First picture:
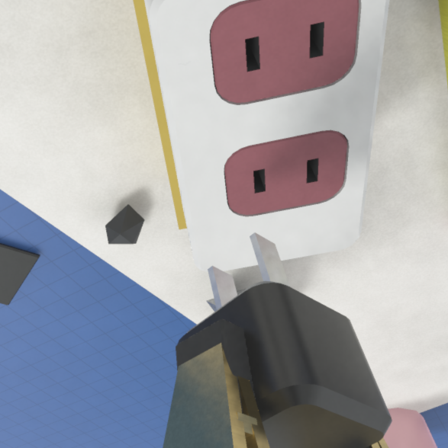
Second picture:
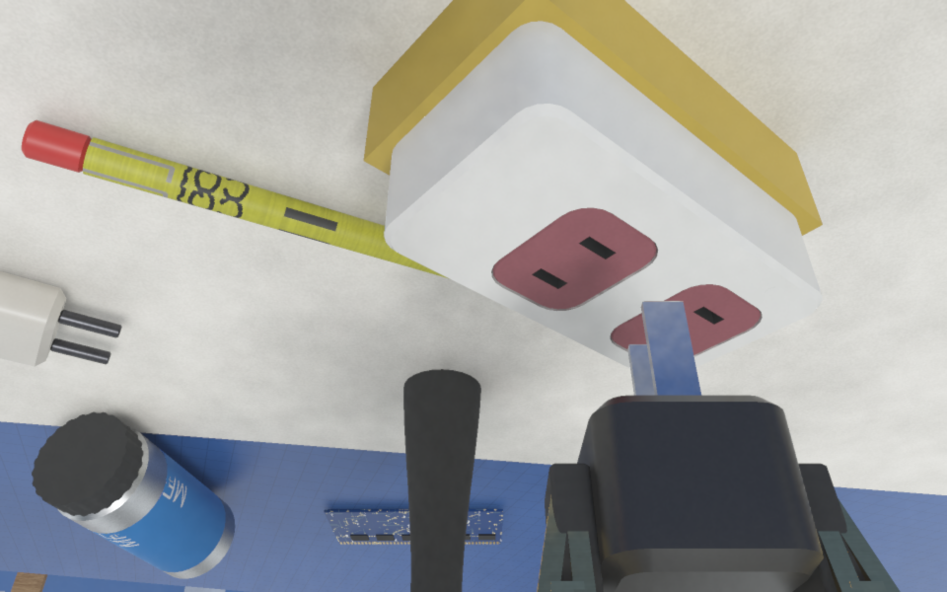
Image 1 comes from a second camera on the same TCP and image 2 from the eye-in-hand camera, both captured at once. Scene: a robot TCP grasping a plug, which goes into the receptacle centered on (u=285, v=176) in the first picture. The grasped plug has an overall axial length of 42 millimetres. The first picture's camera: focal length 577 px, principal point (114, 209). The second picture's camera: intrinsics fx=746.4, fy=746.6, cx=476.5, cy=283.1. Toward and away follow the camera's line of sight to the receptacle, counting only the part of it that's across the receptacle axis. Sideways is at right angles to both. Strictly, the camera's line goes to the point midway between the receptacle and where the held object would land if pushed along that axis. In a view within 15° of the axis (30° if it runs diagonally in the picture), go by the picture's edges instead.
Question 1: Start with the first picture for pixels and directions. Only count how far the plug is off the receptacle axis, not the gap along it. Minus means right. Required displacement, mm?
-15.4 mm
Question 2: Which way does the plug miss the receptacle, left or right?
left
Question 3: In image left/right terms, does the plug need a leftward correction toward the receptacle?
No
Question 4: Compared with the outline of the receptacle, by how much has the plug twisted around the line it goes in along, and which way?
Anticlockwise, 40°.
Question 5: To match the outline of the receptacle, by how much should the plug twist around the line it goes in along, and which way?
Clockwise, 40°.
